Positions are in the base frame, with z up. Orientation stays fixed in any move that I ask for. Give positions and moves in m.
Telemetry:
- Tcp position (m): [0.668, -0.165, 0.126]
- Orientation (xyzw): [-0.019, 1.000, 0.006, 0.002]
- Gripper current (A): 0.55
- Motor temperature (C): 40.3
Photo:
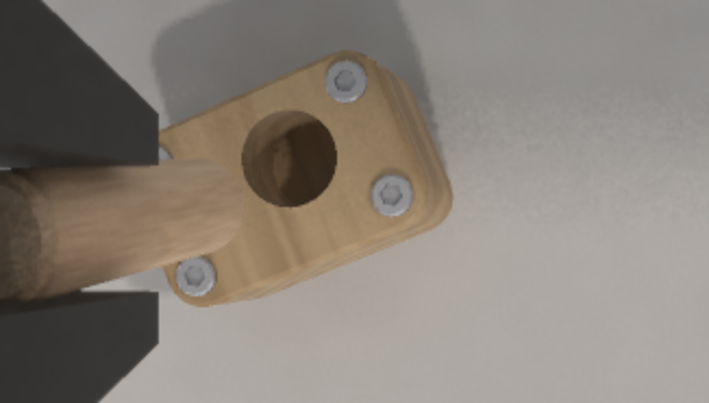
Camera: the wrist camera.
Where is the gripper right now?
[0.668, -0.165, 0.126]
